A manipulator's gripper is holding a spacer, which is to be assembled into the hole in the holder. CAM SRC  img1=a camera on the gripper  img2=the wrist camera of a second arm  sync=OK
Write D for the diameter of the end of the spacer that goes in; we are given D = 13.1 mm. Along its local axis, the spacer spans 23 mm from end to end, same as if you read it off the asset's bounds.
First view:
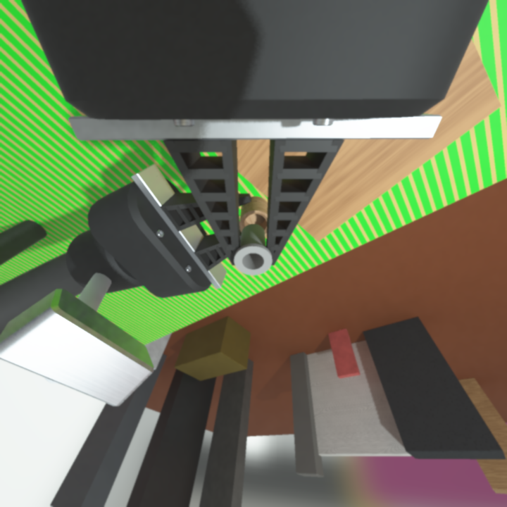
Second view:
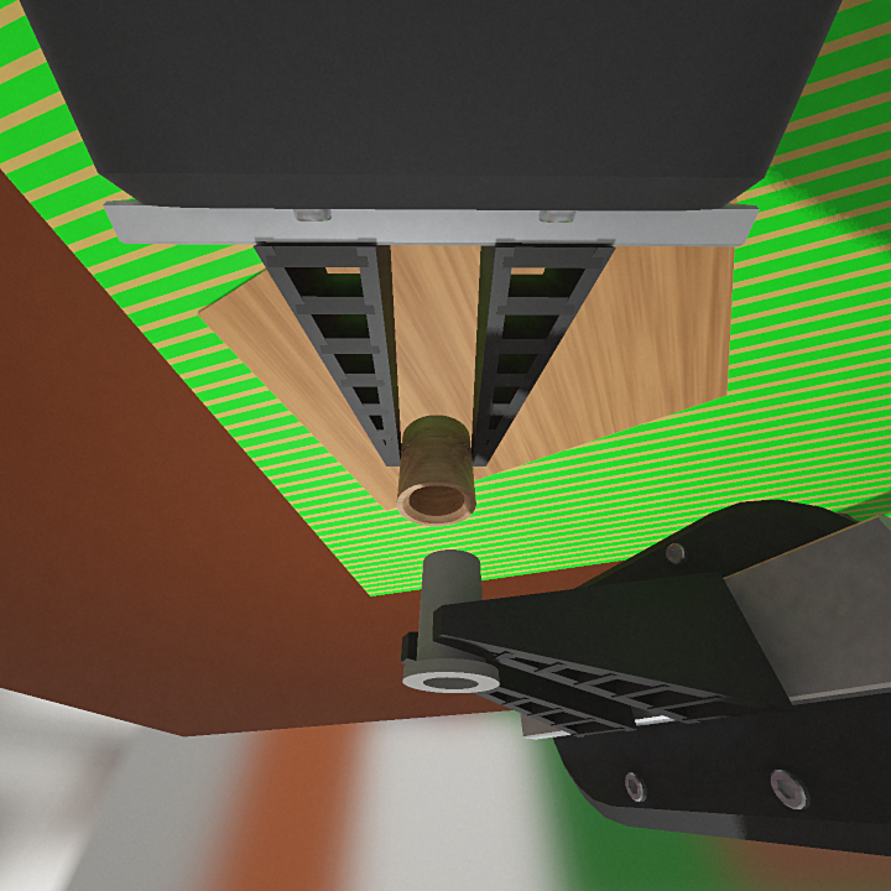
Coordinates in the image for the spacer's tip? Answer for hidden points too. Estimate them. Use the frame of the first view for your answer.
[253, 234]
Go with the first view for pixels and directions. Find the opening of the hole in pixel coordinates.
[255, 225]
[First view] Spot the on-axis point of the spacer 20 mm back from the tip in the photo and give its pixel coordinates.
[253, 257]
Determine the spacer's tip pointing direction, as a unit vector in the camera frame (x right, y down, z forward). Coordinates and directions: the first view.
[0.01, -0.63, 0.78]
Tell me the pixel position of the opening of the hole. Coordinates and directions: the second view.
[436, 505]
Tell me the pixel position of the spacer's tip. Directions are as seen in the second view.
[451, 563]
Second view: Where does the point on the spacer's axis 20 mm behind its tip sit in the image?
[450, 662]
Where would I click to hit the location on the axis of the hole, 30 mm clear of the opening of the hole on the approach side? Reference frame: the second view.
[437, 631]
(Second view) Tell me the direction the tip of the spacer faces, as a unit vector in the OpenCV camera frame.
[0.03, -0.73, 0.69]
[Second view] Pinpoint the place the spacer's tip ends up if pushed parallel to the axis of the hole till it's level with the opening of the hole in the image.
[449, 505]
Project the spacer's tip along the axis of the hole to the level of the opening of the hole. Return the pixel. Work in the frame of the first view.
[253, 221]
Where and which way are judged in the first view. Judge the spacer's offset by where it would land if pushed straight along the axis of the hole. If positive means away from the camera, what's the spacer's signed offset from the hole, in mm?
-3.1 mm
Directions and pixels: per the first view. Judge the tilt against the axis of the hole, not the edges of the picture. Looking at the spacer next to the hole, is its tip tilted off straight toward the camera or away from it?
Its tip is tilted off toward the camera.
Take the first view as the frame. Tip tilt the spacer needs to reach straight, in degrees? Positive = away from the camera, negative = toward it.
+2°
